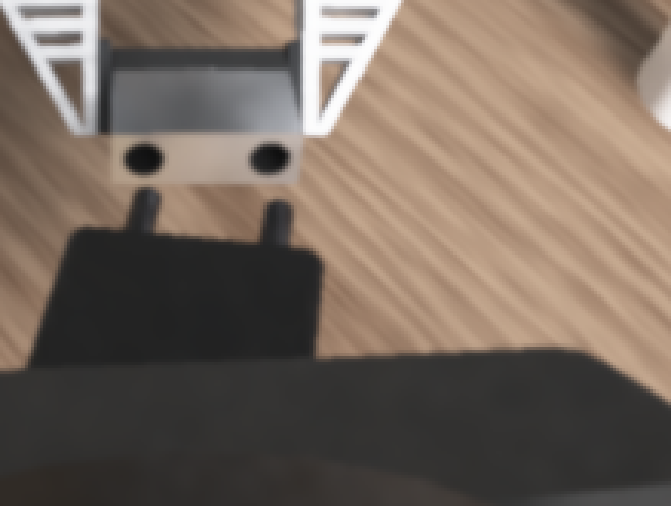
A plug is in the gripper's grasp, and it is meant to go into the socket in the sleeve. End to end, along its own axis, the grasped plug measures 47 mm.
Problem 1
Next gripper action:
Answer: Tilt the plug's rear end 12° right, pivoting on its tip. Turn it 2° clockwise, as seen from its rear end. Then guide it straight in.
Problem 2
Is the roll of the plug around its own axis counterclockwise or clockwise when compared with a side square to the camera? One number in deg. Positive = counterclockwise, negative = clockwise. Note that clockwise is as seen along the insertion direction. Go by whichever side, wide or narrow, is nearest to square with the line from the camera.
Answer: 9
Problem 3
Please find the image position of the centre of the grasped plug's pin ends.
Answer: (213, 201)
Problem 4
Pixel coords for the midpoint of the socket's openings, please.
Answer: (207, 159)
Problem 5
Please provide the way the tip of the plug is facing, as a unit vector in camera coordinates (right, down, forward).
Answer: [0.16, -0.73, 0.67]
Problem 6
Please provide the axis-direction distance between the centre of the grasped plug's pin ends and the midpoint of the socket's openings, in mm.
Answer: 10 mm
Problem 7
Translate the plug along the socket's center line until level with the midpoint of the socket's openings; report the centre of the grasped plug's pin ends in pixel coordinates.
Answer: (209, 159)
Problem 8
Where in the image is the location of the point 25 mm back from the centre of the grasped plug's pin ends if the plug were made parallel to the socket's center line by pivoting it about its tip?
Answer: (227, 331)
